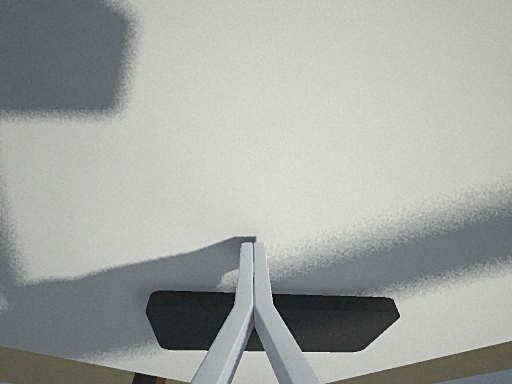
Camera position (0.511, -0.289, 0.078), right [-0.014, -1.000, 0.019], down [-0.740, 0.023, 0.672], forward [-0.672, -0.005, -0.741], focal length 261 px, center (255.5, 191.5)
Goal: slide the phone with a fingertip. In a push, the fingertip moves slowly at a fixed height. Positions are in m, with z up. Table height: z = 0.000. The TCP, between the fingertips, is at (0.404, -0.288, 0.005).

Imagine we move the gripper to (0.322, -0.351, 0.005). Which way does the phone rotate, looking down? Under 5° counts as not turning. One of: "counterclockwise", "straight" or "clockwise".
clockwise

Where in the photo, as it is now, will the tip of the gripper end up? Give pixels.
(347, 322)

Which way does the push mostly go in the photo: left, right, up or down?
right

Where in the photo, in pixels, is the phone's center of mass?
(270, 326)

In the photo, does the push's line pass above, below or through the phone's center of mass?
Above it
